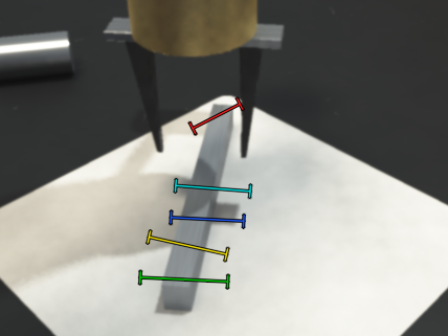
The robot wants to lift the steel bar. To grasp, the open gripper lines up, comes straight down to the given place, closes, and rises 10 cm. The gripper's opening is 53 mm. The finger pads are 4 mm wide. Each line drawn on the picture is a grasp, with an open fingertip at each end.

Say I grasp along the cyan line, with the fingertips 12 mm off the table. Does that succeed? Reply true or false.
true
